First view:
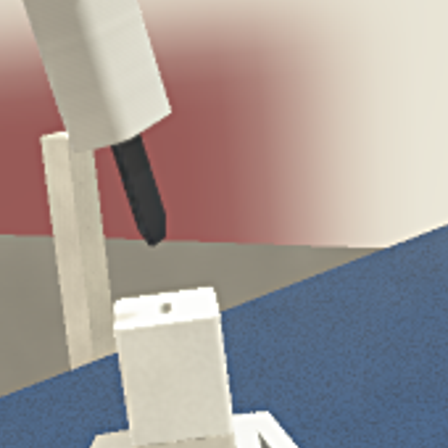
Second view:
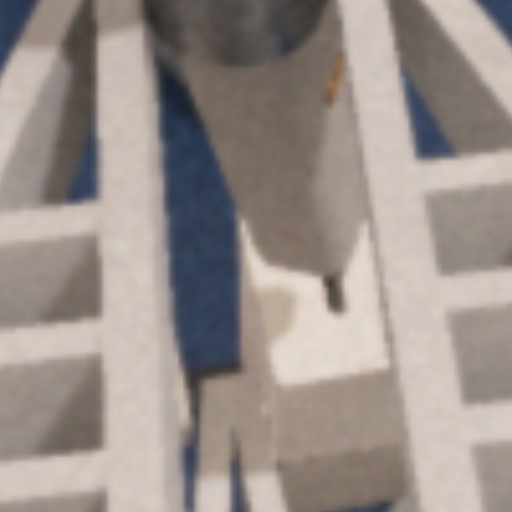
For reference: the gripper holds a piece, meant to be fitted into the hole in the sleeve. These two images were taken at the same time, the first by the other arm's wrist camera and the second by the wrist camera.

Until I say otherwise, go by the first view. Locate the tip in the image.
(158, 241)
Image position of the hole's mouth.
(165, 307)
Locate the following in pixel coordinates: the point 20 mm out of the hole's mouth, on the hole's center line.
(138, 119)
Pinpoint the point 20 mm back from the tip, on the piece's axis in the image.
(97, 51)
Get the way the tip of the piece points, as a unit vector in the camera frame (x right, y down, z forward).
[0.28, 0.86, 0.42]
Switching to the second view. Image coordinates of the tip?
(344, 260)
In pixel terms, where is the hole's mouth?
(331, 281)
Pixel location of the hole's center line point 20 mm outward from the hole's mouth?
(336, 140)
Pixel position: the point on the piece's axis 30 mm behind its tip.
(279, 64)
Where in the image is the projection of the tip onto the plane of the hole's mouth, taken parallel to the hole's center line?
(342, 310)
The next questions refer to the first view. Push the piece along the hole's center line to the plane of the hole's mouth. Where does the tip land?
(168, 312)
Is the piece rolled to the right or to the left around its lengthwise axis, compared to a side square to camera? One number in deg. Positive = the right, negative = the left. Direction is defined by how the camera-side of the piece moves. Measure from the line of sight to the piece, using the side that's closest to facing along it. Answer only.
-31
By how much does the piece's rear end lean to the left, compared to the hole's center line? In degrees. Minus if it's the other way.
10
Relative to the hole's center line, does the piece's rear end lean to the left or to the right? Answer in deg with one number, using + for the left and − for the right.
10
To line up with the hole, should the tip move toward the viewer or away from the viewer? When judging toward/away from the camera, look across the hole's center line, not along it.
away
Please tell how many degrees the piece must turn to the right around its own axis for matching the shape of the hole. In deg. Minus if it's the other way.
28
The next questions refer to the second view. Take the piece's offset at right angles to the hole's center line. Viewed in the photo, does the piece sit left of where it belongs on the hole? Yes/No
No
